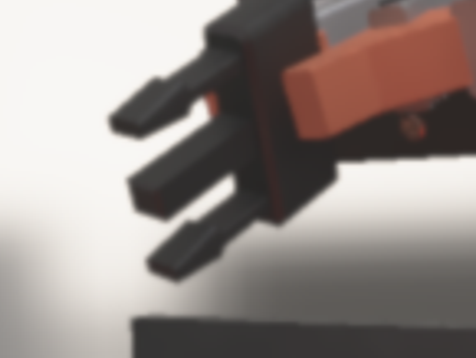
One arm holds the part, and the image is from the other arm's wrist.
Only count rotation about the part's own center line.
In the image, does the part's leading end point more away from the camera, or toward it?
toward
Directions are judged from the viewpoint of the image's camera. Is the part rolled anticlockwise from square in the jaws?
no
